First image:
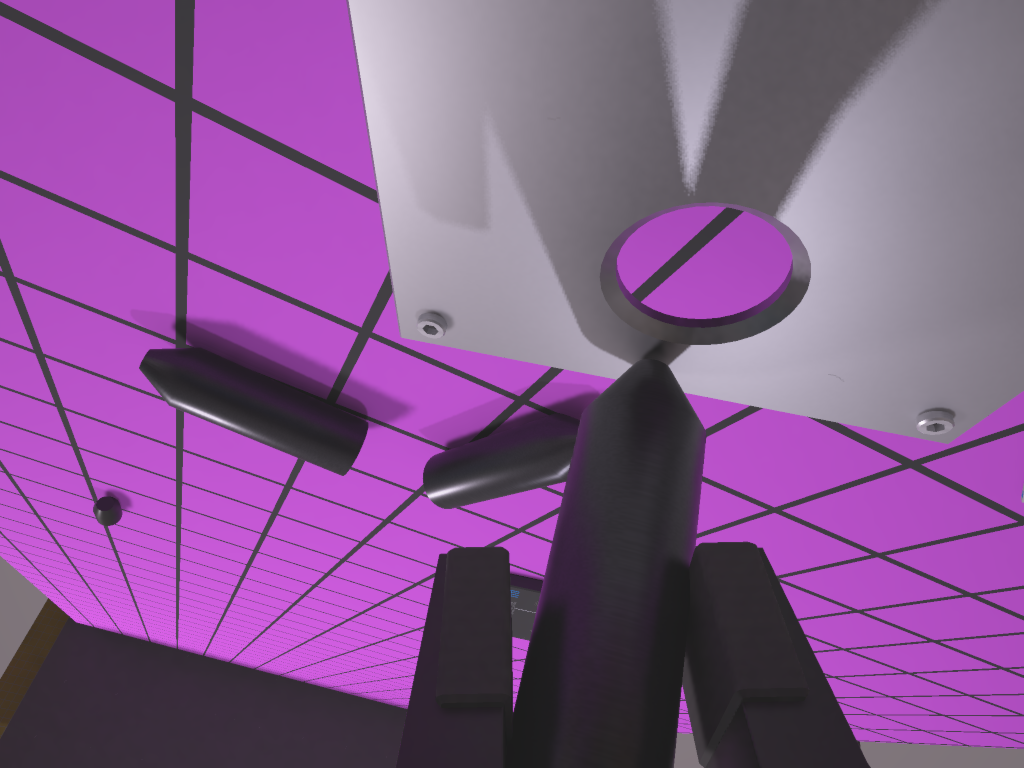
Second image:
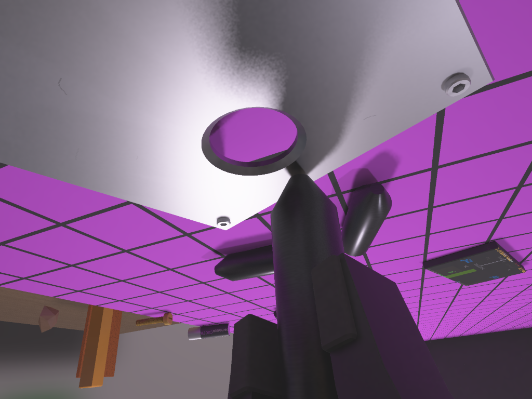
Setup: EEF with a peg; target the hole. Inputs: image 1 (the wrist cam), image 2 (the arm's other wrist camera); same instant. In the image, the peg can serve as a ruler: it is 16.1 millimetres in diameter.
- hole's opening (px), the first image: (700,283)
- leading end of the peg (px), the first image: (651,371)
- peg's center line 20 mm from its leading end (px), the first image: (629,503)
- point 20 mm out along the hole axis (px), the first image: (694,431)
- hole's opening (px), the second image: (254,146)
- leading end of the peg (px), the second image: (299,179)
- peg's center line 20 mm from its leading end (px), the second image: (308,254)
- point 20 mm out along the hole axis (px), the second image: (262,228)
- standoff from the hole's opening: 1.2 mm
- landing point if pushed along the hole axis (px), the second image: (298,175)
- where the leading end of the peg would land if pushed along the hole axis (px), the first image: (652,363)

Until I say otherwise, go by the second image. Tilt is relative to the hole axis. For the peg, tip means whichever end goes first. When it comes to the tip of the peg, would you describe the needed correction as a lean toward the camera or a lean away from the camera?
Away

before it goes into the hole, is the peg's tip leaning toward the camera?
yes

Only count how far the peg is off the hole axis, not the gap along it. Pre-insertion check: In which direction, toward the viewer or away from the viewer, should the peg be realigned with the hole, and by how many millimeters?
Toward the viewer, 14.2 mm

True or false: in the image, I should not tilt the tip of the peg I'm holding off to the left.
False

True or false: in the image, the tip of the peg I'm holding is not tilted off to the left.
True

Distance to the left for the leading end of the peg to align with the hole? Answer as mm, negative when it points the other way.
9.5

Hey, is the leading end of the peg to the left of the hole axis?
no
